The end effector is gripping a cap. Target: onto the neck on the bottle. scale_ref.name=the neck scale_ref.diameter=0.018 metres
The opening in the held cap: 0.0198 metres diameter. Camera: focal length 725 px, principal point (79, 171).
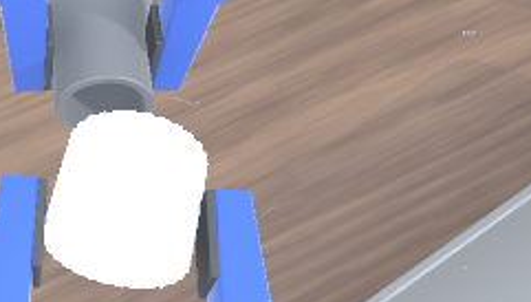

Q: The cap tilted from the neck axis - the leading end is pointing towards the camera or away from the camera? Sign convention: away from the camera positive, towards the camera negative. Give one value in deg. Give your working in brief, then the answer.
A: If it were straight, the cap would be seen about 59° from end-on
It's seen about 55° from end-on
Its rear end leans 59 - 55 = 4° towards the camera, so its leading end points away from the camera
Answer: 4
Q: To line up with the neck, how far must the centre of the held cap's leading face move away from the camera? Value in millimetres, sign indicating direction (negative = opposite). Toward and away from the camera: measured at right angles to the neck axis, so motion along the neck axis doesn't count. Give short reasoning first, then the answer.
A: Leading end at (137, 155), neck at (104, 108)
Gap along the axis ≈ 11.3 mm
Pushed straight on, it lands at (131, 102)
Its miss has a component of 3.2 px towards the camera
Scale that way ≈ 3.26 px/mm
Offset = 3.2 / 3.26 = 1.0 mm
Answer: 1.0
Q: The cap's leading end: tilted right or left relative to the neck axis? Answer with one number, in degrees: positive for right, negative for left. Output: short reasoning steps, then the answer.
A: Leading end at (137, 155)
10 mm back along its center line: (125, 204)
If it were straight, that would be at (143, 207)
The difference has a component of 17.7 px left
At about 6.15 px/mm, that's 17.7 / 6.15 = 2.9 mm
Its rear end leans asin(2.9 / 10) = 17° that way, so its leading end points right
Answer: 17
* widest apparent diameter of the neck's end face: 100 px
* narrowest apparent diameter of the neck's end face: 58 px
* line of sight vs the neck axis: 55°
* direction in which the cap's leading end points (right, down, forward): [0.24, -0.81, 0.54]
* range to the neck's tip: 13.1 cm
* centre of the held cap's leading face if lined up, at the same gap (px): (109, 161)
